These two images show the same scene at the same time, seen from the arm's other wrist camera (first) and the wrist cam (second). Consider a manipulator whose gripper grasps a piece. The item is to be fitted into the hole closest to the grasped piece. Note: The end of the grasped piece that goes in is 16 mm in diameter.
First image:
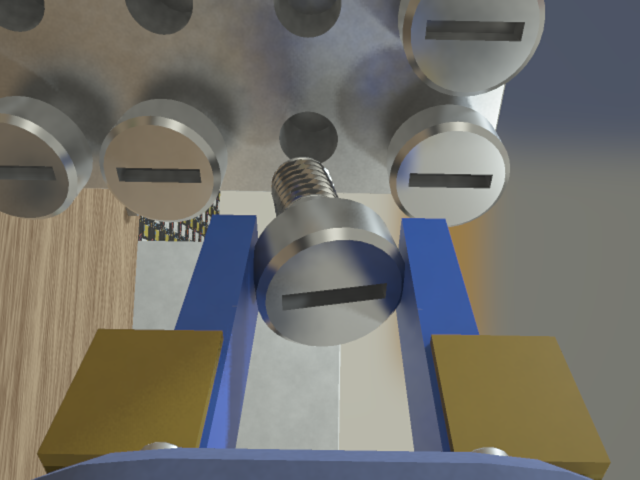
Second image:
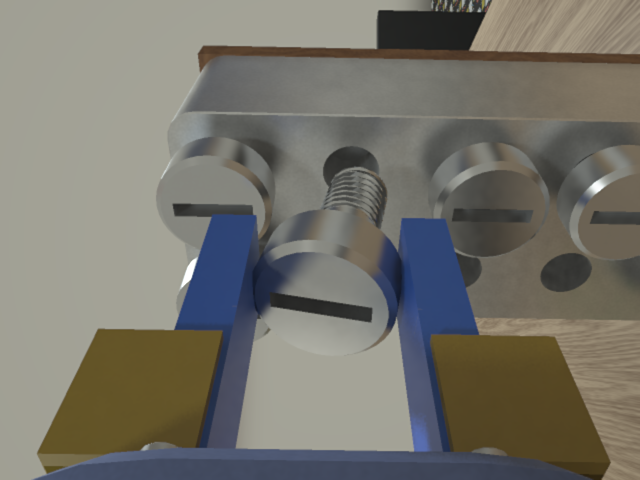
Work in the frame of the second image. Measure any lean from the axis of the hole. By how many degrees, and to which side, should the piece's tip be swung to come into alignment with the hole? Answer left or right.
12 degrees, left
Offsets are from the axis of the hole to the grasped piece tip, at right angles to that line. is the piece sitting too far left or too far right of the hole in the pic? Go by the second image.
too far right
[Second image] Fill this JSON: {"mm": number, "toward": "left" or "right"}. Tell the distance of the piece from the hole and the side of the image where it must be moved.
{"mm": 1.9, "toward": "left"}
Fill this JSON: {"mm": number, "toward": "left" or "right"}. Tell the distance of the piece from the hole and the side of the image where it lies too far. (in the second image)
{"mm": 1.9, "toward": "right"}
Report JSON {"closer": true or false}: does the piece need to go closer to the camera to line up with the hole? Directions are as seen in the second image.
{"closer": false}
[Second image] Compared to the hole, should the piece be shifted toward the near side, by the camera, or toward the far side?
Toward the far side, 3.7 mm.
